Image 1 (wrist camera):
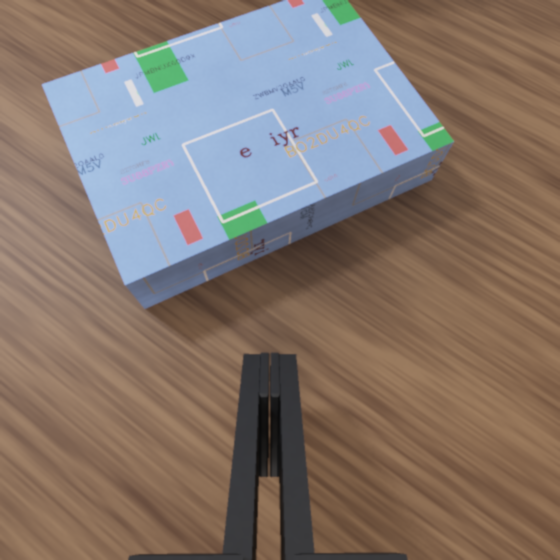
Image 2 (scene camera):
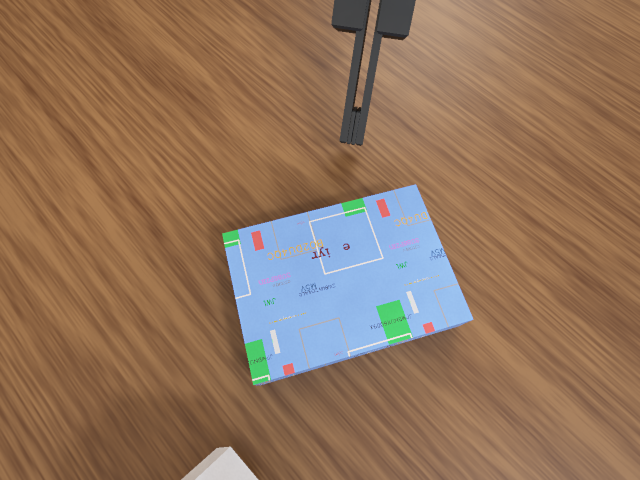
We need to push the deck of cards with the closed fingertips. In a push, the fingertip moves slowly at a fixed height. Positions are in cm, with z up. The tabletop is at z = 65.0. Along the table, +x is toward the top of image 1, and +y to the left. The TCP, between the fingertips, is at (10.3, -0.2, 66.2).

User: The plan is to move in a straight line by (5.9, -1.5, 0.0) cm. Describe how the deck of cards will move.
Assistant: It slides, and turns counterclockwise by about 20° (seen from above).
